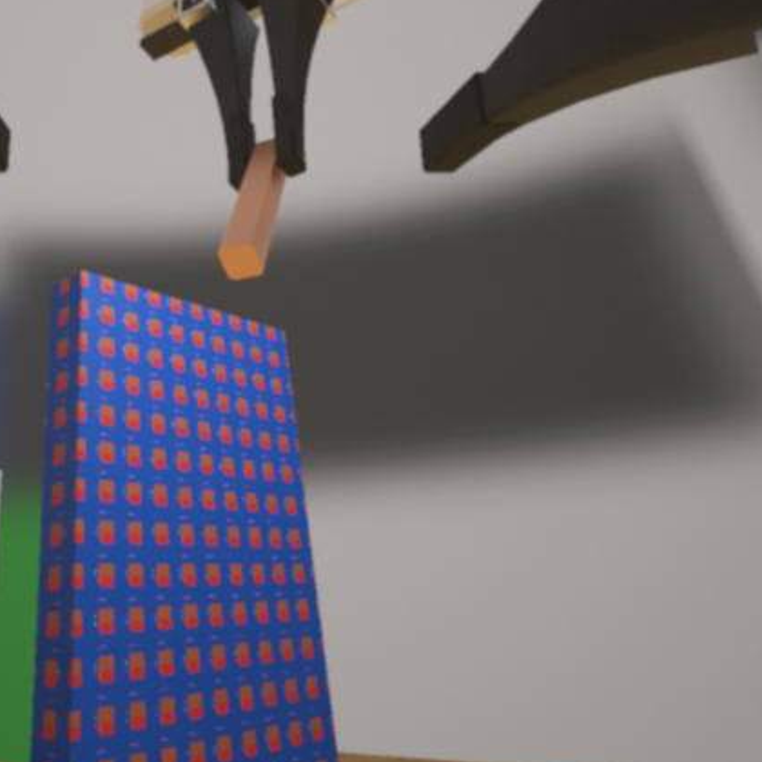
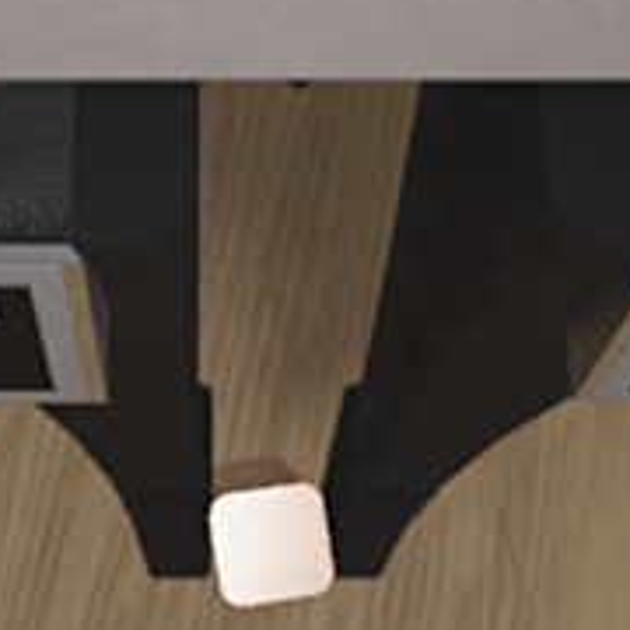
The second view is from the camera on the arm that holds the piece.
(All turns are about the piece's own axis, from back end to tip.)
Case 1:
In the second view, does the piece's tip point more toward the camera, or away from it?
away

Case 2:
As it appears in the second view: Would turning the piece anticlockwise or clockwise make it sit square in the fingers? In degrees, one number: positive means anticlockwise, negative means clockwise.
-9
